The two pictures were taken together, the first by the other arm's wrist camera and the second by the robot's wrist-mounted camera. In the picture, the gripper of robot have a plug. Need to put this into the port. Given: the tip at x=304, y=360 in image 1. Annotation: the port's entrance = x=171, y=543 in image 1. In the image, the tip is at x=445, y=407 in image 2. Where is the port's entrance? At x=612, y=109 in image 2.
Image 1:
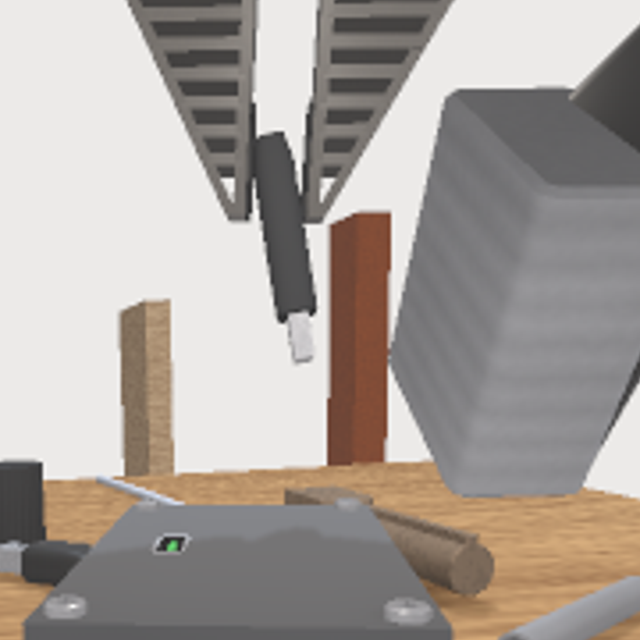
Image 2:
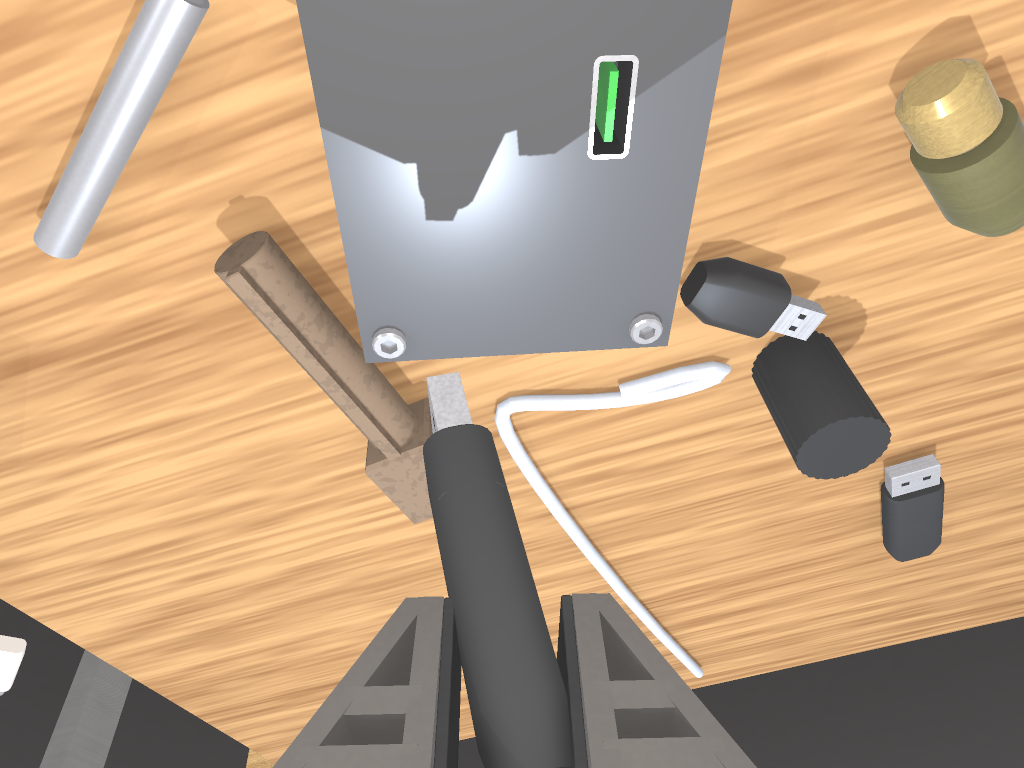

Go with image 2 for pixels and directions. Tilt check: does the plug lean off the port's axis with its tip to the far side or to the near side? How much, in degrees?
Near side, 6°
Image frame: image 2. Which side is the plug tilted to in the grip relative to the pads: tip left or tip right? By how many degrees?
Left, 13°
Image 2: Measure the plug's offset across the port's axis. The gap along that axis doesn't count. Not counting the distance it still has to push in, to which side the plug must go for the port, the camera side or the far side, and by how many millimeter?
To the camera side, 21.6 mm.
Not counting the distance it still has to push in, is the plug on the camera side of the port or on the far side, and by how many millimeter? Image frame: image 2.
On the far side, 21.6 mm.
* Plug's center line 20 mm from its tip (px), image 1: x=290, y=274
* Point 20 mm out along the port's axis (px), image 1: x=169, y=450
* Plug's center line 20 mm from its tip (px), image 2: x=473, y=526
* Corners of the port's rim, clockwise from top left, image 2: x=599, y=61, x=633, y=60, x=623, y=153, x=592, y=154
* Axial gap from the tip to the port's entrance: 37.5 mm
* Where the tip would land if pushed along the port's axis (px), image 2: x=443, y=262
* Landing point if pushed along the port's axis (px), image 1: x=303, y=520
